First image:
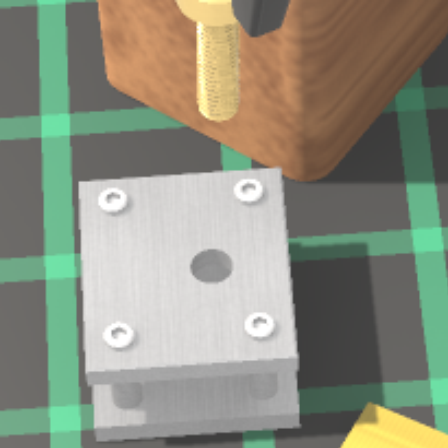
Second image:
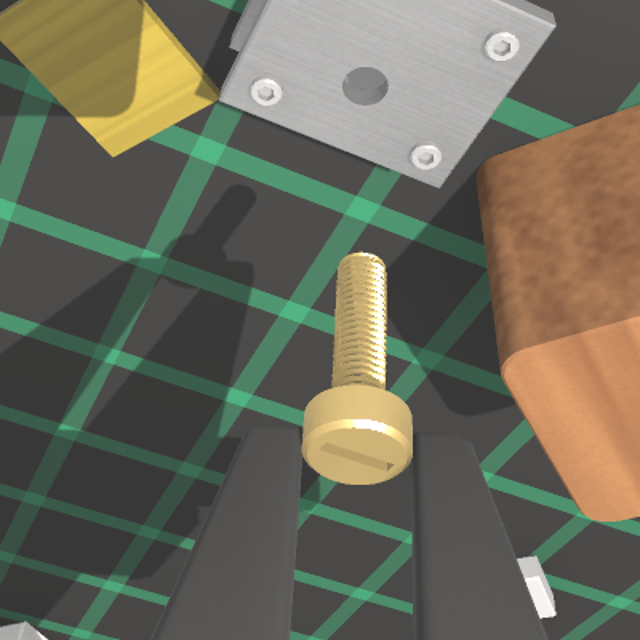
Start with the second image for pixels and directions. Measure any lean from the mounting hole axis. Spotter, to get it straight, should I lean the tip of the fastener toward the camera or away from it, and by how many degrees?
Away from the camera, 2°
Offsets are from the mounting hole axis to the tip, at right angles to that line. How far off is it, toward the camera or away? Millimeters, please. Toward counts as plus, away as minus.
-2.9 mm
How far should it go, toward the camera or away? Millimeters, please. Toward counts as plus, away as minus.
+2.9 mm
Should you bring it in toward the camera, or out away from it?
In toward the camera
